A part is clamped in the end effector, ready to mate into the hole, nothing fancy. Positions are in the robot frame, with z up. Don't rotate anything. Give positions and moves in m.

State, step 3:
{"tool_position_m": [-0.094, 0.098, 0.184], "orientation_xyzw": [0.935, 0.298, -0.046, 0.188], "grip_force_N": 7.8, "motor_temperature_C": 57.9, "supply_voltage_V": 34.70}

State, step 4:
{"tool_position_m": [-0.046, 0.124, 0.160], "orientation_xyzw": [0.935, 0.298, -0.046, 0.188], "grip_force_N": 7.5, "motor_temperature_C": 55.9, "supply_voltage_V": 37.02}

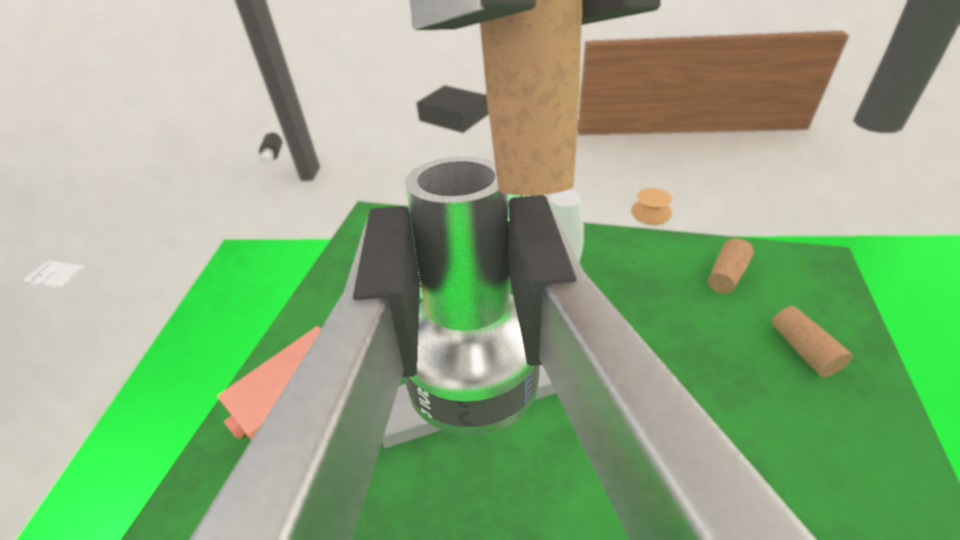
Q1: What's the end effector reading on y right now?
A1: 0.124
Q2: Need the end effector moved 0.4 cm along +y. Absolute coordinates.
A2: [-0.046, 0.128, 0.160]
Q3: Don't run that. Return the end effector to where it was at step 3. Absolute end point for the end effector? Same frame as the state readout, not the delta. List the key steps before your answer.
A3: Now at [-0.046, 0.124, 0.160]
Move by [-0.048, -0.026, 0.024]
x: -0.046 - 0.048 = -0.094
y: 0.124 - 0.026 = 0.098
z: 0.160 + 0.024 = 0.184
So: [-0.094, 0.098, 0.184]
